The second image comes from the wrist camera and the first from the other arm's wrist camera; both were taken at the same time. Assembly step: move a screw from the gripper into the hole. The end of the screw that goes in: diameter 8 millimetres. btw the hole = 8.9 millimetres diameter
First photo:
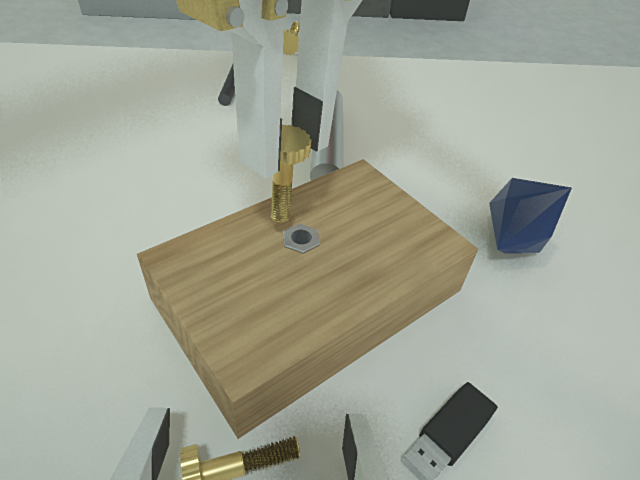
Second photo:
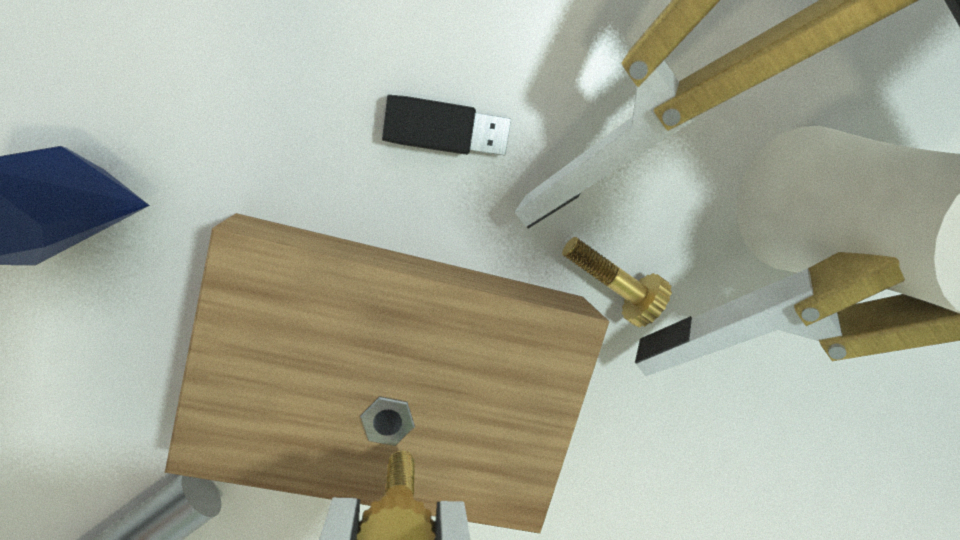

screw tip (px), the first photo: [280, 216]
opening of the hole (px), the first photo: [301, 236]
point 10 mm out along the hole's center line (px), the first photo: [302, 219]
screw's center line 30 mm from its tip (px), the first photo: [283, 155]
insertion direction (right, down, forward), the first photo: [-0.06, 0.70, 0.71]
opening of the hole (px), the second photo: [387, 422]
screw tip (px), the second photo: [401, 461]
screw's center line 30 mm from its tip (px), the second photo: [397, 523]
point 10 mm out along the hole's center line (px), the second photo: [387, 438]
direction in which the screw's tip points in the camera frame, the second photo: [-0.08, -0.23, 0.97]
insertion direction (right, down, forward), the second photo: [-0.14, -0.23, 0.96]
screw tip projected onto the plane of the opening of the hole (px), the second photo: [400, 446]
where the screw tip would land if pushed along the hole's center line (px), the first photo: [280, 232]

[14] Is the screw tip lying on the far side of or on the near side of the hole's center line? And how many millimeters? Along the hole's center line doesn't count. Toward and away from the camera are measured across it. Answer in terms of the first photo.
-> far side, 2.3 mm

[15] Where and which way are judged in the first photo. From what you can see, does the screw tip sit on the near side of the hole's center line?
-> no

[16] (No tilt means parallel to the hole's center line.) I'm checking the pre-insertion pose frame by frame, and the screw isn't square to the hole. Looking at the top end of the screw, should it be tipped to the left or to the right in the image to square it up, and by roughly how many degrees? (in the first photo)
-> To the left, about 2°

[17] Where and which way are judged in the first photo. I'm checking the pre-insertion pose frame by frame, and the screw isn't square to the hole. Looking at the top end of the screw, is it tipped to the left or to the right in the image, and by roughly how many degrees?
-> To the right, about 2°

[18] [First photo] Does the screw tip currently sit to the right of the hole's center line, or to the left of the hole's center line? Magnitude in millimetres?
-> left, 9.0 mm

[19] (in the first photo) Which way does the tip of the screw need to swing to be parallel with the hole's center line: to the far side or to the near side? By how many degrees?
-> far side, 2°
